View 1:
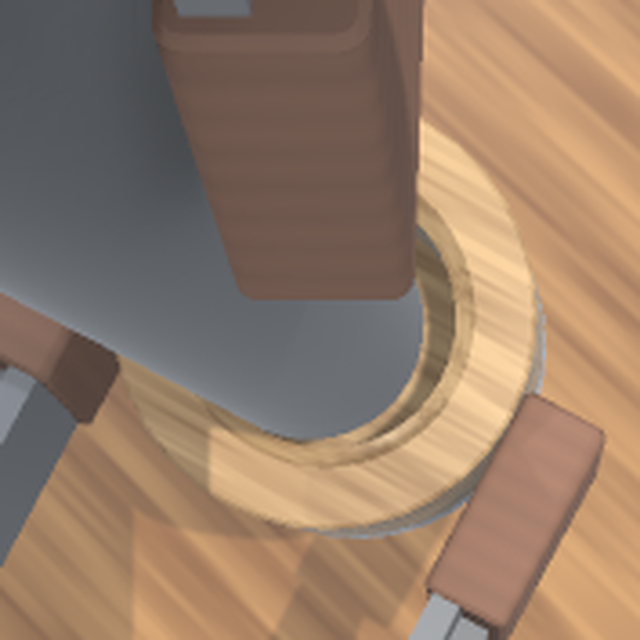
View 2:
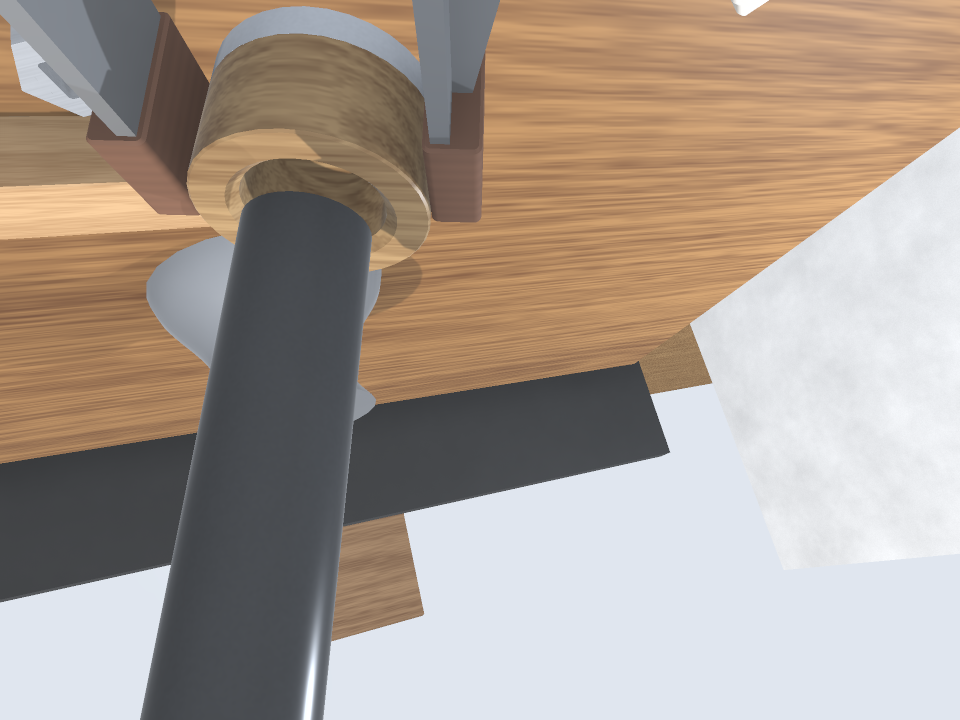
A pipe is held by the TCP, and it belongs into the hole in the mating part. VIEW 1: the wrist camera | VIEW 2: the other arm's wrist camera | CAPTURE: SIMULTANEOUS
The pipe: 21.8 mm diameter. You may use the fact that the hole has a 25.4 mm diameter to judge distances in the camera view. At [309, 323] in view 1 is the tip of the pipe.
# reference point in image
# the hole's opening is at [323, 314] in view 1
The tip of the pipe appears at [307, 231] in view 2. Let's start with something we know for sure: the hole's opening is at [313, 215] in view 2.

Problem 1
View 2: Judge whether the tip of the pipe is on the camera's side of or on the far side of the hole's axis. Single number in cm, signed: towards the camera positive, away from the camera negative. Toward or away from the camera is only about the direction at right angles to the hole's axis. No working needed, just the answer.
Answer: 0.15

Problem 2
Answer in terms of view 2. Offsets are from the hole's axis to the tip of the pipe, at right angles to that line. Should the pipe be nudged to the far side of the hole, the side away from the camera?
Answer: Yes

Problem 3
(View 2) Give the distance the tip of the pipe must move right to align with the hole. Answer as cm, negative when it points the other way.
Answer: 0.05

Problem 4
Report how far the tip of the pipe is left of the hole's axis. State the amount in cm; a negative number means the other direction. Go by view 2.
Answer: 0.05
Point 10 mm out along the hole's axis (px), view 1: [309, 299]
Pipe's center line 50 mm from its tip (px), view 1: [211, 233]
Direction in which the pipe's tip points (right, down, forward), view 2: [0.02, -0.92, 0.38]
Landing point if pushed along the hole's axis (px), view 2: [311, 209]
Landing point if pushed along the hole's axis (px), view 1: [316, 329]
